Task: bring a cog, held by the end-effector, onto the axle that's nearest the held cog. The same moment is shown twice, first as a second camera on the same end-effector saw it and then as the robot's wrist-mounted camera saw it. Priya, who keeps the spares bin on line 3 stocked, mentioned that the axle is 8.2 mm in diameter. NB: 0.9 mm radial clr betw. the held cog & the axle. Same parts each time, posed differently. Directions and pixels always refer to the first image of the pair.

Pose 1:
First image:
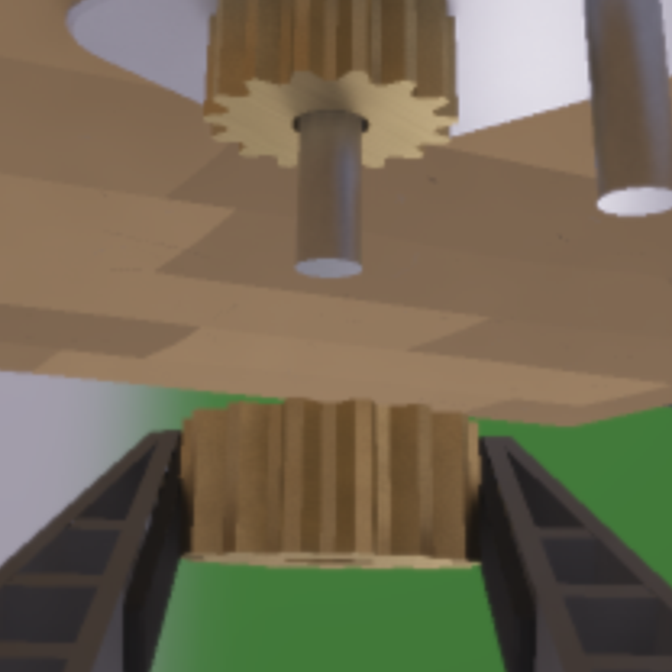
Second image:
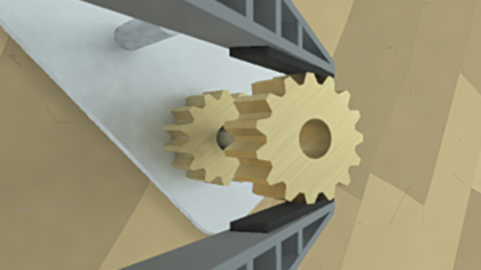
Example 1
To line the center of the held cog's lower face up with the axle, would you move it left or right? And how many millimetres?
left, 0.4 mm
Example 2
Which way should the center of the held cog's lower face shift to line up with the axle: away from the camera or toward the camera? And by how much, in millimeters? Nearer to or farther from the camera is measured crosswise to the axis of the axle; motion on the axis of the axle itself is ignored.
away, 5.9 mm
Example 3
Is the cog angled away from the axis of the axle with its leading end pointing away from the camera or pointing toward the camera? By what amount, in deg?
0°

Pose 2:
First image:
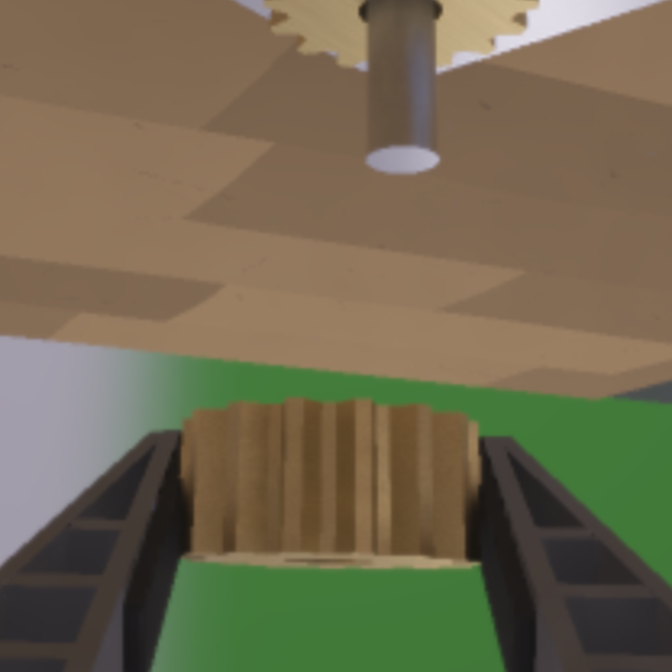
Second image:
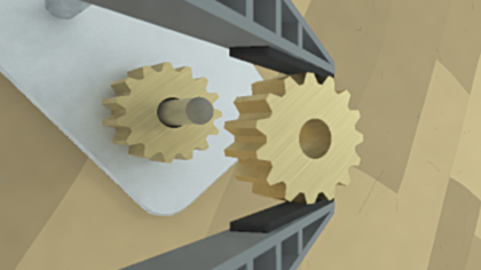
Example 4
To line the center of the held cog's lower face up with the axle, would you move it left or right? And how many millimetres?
right, 8.1 mm
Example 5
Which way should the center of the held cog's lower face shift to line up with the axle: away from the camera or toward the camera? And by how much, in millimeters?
toward, 9.0 mm
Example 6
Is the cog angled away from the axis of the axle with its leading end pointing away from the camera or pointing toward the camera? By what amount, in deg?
0°
